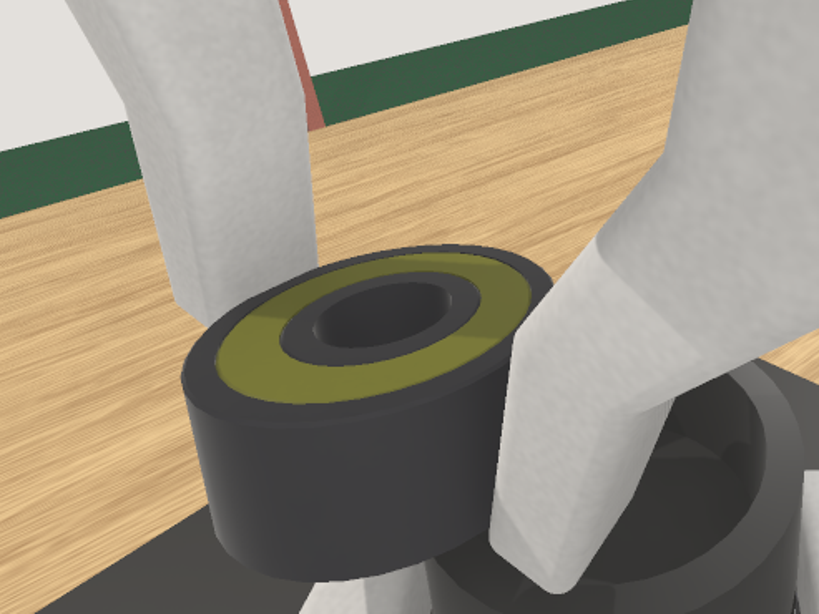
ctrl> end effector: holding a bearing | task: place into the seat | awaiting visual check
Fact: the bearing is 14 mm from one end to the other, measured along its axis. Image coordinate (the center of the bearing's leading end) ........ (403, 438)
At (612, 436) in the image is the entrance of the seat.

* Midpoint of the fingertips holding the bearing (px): (390, 384)
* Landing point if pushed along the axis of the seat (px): (408, 469)
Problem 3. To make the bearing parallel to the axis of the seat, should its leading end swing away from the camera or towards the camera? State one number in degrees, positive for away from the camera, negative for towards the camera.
6.3
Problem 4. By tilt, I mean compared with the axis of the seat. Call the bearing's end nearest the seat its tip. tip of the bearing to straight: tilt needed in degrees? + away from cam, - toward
+6.3°
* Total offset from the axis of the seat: 21.0 mm
